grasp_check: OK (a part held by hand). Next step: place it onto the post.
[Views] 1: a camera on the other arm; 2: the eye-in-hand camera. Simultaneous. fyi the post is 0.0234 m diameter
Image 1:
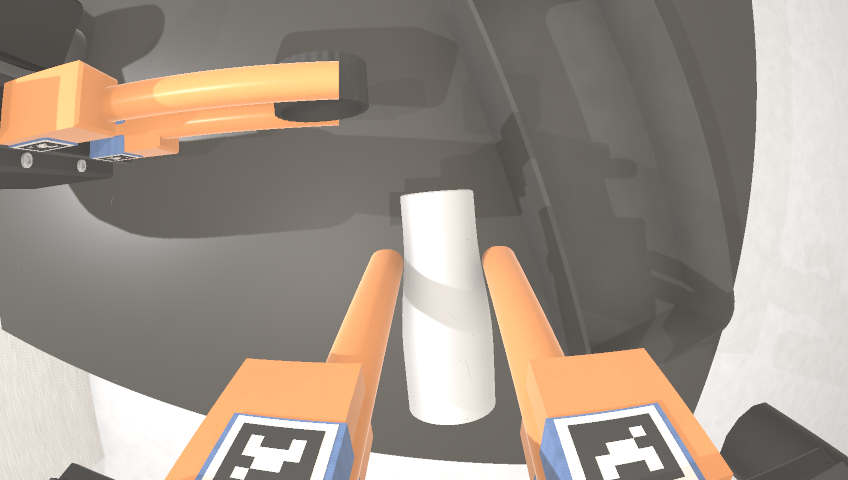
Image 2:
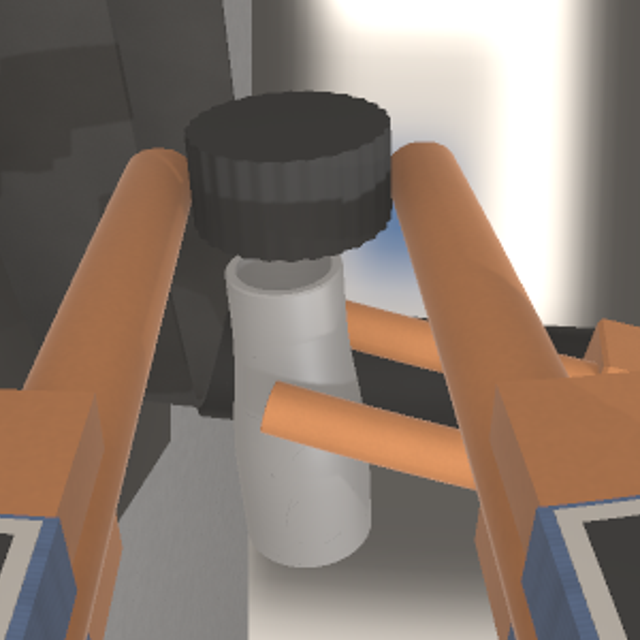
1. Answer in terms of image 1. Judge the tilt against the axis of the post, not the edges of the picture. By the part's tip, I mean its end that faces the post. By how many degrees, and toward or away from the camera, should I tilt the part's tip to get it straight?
2 degrees, toward the camera.

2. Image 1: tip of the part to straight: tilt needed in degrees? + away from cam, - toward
-2°

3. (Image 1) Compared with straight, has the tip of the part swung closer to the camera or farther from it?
farther

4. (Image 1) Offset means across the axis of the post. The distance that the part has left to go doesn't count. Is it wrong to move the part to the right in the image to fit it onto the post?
No

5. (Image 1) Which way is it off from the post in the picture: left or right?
Left

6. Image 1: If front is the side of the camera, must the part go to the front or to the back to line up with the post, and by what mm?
To the back, 7 mm.

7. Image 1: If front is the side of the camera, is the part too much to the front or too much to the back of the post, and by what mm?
Too much to the front, 7 mm.

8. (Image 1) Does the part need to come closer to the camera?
No.
